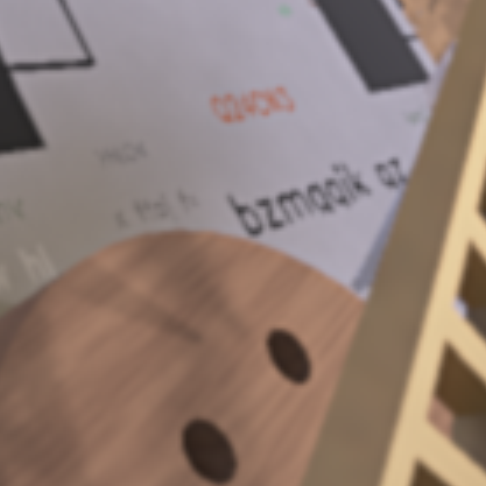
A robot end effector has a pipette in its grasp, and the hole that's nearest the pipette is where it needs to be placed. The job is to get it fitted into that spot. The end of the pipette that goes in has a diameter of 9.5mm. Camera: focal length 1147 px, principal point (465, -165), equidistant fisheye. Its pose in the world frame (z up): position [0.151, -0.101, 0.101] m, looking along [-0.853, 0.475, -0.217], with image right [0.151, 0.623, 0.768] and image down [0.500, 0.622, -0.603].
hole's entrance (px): (289, 356)
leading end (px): (356, 288)
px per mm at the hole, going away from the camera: 3.5
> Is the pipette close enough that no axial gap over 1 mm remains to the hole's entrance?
no
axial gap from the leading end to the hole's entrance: 19.5 mm
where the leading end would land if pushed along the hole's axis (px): (264, 343)
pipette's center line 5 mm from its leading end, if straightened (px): (382, 273)
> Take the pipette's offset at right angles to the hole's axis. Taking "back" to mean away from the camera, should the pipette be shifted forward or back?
back
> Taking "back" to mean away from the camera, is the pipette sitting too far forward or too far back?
too far forward
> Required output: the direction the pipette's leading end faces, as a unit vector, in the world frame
[0.26, 0.24, -0.93]
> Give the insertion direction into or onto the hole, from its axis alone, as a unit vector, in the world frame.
[0.00, 0.00, -1.00]
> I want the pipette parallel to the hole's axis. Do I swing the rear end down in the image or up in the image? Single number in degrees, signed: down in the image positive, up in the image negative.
21
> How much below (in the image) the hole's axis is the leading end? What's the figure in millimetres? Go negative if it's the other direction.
-3.7
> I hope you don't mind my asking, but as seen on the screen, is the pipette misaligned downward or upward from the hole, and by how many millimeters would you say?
Upward, 3.7 mm
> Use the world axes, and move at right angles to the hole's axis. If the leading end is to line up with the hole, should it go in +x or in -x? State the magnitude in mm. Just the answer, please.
0.1 mm -x
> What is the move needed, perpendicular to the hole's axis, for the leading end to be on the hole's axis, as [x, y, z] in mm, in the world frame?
[-0.1, 5.4, 0.0]
